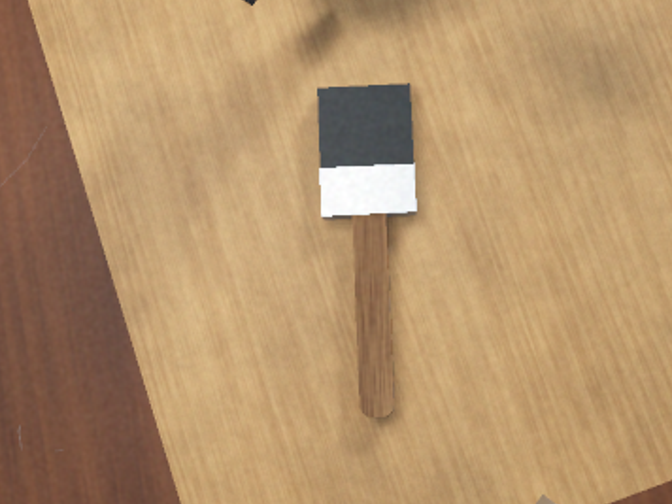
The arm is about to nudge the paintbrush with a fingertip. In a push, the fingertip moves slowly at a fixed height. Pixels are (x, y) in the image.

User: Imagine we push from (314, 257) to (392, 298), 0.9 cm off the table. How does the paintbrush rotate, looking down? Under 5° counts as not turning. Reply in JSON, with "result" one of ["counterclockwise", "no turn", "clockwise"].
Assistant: {"result": "counterclockwise"}
